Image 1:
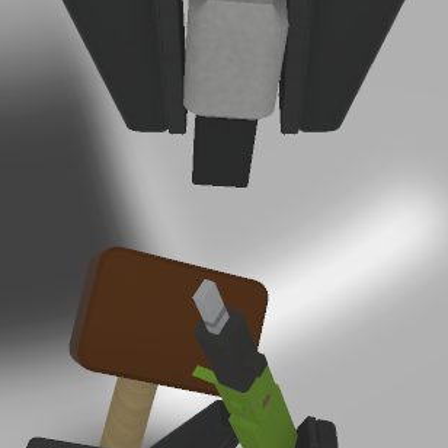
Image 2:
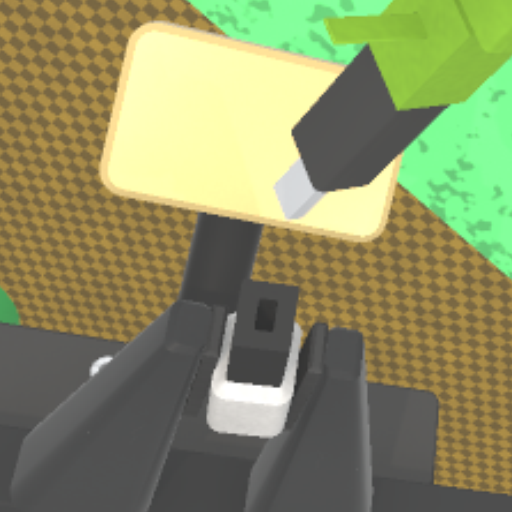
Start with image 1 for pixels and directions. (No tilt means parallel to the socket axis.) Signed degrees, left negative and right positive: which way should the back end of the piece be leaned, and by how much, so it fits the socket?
-19°

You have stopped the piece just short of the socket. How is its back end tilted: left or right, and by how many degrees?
Right, 19°

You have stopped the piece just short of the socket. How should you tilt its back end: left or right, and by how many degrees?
Left, 19°

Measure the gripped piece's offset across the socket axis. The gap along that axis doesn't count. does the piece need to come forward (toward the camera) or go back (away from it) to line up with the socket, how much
forward, 2.8 mm

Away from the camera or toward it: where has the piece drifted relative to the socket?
Away from it
